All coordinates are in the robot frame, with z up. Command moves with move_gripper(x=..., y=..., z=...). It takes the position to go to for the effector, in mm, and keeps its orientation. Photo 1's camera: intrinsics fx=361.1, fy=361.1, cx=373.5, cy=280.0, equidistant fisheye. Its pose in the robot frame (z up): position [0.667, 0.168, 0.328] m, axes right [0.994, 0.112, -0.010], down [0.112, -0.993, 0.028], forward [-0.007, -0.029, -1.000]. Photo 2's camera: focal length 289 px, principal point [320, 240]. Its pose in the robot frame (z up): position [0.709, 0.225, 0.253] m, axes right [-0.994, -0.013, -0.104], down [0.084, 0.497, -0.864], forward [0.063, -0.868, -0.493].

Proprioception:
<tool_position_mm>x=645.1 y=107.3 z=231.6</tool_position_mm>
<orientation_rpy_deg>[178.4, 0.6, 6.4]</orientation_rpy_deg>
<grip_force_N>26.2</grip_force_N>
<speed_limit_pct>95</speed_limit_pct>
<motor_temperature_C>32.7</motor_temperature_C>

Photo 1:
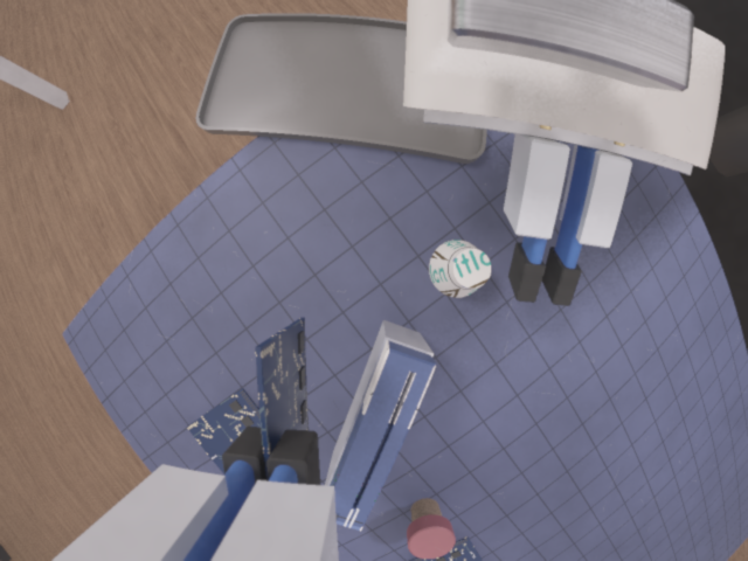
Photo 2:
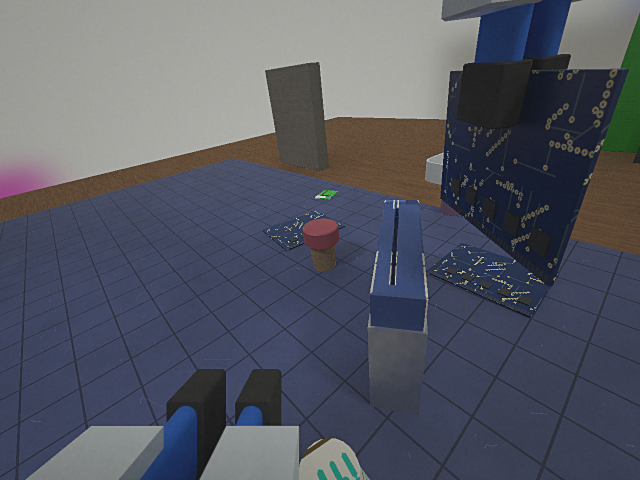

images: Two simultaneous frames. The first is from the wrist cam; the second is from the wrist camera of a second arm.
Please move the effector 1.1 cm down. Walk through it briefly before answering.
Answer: Now at x=645.1 y=107.3 z=231.6
Move by x=0.0 y=0.0 z=-11.0
x: 645.1 + 0.0 = 645.1
y: 107.3 + 0.0 = 107.3
z: 231.6 - 11.0 = 220.6
Answer: move_gripper(x=645.1, y=107.3, z=220.6)

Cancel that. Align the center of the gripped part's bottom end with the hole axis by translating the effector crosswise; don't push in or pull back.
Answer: move_gripper(x=680.0, y=86.7, z=231.6)
